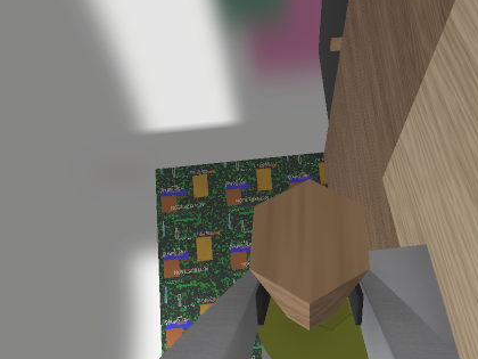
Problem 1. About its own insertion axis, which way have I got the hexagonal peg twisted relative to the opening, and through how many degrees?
Clockwise, through 7 degrees.
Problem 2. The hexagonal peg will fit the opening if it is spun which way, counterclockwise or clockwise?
counterclockwise
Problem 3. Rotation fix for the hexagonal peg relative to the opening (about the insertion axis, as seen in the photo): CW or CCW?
CCW
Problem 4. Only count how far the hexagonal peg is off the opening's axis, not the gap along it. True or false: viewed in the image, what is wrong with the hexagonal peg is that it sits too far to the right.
False
